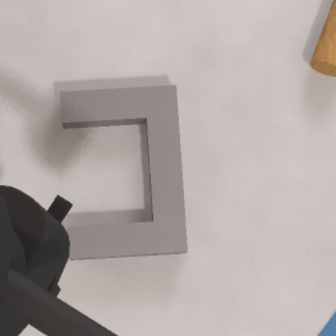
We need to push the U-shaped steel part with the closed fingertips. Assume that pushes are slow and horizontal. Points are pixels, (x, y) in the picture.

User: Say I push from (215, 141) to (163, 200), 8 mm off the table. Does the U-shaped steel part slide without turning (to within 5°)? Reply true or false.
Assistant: false
